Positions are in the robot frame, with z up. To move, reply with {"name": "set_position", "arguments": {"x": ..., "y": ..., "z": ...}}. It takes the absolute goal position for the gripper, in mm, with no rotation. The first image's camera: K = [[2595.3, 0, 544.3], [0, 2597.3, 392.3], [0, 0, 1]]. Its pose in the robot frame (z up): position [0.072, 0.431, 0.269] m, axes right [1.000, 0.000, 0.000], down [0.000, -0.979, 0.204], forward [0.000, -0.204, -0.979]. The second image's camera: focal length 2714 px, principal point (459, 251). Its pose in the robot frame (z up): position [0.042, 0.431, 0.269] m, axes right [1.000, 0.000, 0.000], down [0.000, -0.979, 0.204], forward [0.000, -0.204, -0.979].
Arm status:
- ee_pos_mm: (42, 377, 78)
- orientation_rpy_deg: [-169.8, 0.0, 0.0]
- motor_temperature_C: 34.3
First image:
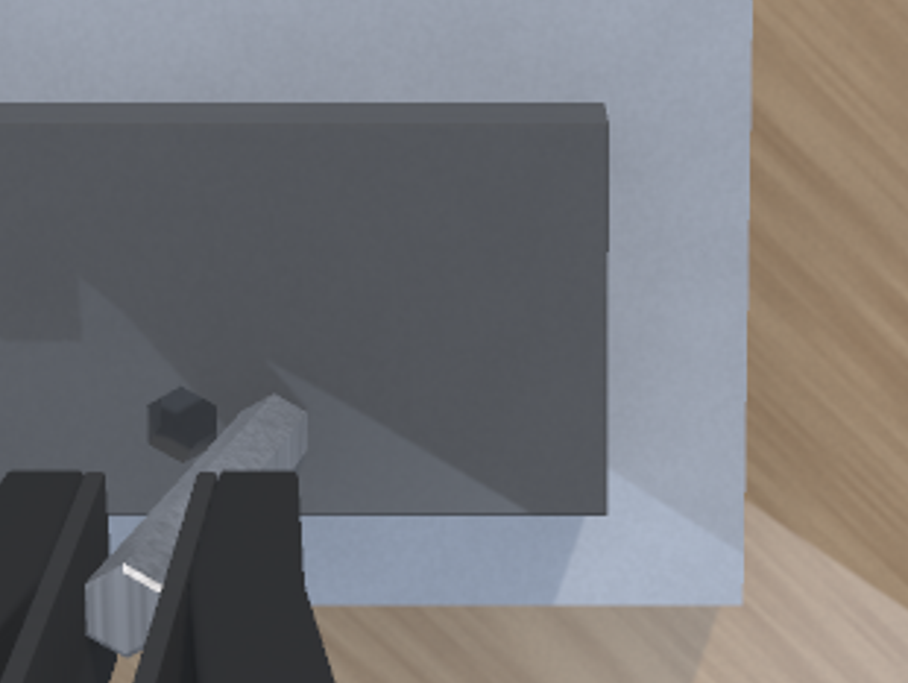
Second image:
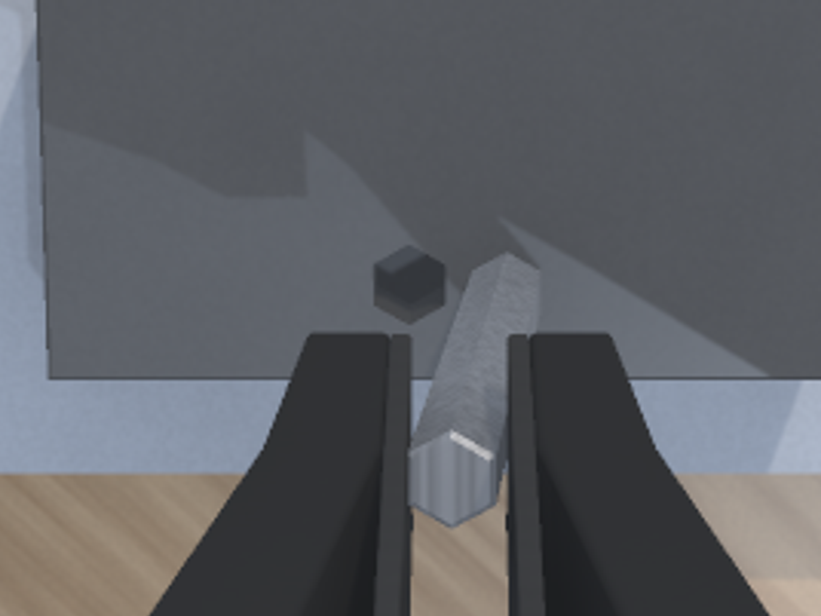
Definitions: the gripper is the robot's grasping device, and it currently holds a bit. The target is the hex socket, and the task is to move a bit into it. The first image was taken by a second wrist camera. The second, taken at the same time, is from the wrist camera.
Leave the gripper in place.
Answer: {"name": "set_position", "arguments": {"x": 42, "y": 377, "z": 78}}
